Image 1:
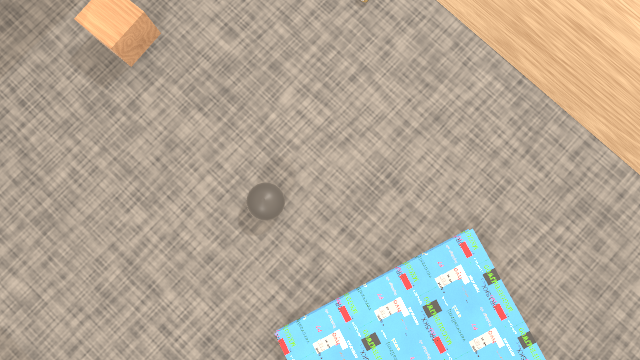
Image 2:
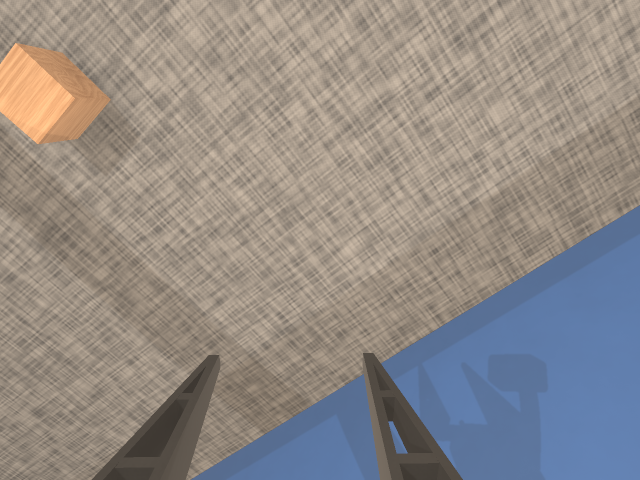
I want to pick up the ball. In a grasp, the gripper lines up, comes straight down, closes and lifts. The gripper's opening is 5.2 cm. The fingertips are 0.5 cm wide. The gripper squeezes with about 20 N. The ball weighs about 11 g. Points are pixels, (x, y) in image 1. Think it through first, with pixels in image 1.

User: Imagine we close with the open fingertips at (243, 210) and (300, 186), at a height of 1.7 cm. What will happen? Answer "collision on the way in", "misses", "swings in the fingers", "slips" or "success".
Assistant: Way in: clear.
The fingers overlap it by 1.6 cm from their tips.
Width at the pads: 3.2 cm
Once gripped, the pads press on it about 5° from head-on.
Weight: about 11 g
Center of mass: (265, 201), 0.0 cm horizontally from the middle of where it's gripped
The pads can hold that.
Answer: success
